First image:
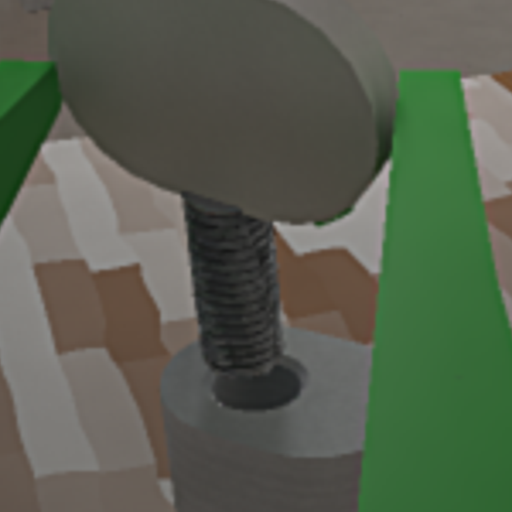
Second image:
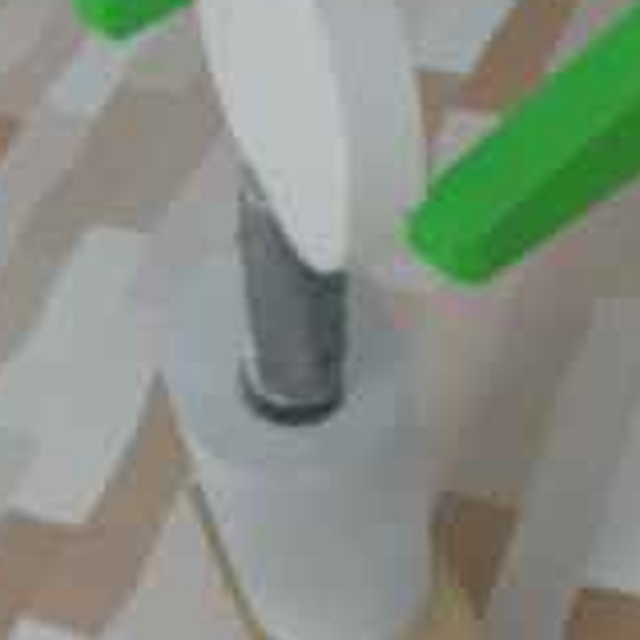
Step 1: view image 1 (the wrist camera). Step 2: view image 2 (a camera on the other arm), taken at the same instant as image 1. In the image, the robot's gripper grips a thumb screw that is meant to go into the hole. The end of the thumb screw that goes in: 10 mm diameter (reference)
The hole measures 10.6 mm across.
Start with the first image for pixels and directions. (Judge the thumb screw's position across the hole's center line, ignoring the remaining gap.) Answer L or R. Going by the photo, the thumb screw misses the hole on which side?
L

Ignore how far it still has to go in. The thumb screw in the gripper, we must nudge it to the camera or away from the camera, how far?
To the camera, 1.1 mm.

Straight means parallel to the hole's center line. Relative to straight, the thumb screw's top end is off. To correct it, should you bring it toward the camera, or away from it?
away

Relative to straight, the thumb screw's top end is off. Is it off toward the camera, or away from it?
toward

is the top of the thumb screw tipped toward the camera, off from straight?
yes
